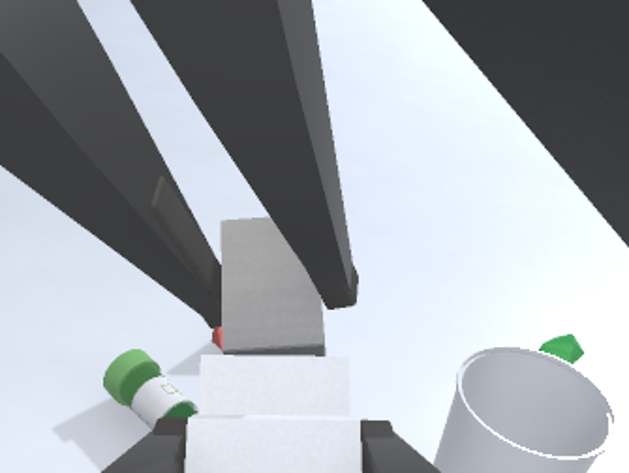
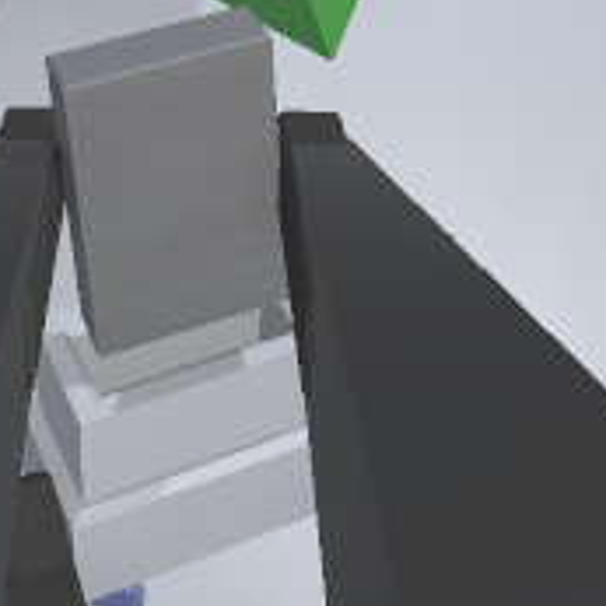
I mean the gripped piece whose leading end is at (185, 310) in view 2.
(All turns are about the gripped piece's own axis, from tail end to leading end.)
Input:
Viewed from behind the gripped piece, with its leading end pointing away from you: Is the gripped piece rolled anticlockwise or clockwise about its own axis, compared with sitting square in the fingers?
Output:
anticlockwise

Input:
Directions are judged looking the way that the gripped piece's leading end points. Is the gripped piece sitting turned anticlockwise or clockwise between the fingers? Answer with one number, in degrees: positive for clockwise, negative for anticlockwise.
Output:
-20

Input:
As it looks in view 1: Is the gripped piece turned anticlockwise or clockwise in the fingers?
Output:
clockwise

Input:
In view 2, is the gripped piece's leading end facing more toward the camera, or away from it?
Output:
away
